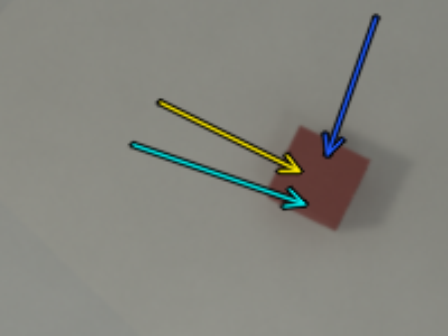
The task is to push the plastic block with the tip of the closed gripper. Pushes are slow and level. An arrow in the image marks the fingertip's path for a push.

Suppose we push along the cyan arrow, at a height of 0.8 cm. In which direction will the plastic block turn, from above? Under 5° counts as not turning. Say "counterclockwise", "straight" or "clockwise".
counterclockwise
